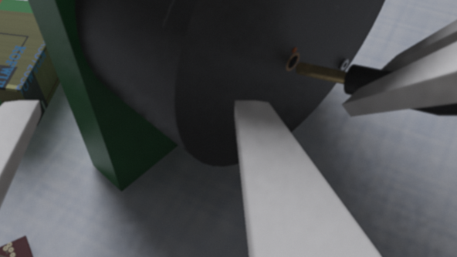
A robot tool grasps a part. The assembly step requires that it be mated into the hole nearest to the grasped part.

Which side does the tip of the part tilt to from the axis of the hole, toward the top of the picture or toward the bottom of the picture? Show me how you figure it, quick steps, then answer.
Tip at [297, 67]
20 mm back along its center line: [357, 80]
If it were straight, that would be at [350, 99]
The difference has a component of 19.8 px toward the top of the picture
At about 3.44 px/mm, that's 19.8 / 3.44 = 5.8 mm
Its tail end leans asin(5.8 / 20) = 17° that way, so its tip points toward the bottom of the picture
So: down
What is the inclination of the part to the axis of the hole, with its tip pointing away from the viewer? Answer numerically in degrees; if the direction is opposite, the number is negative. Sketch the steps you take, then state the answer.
If it were straight, the part would be seen about 66° from end-on
It's seen about 62° from end-on
Its tail end leans 66 - 62 = 4° toward the viewer, so its tip points away from the viewer
So: 4
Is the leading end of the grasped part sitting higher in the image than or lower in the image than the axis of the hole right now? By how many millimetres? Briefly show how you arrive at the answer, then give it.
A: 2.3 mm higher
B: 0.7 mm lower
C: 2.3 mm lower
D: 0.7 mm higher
Tip at [297, 67], hole at [292, 61]
Gap along the axis ≈ 1.6 mm
Pushed straight in, it lands at [294, 65]
Its miss has a component of 2.4 px toward the bottom of the picture
Scale that way ≈ 3.23 px/mm
Offset = 2.4 / 3.23 = 0.7 mm
So: B
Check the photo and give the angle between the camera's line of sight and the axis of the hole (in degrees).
65 deg
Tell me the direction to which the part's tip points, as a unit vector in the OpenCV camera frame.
[-0.77, -0.25, 0.59]
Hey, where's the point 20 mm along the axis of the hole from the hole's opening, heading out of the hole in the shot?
[345, 93]
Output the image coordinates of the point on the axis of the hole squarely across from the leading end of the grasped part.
[296, 64]
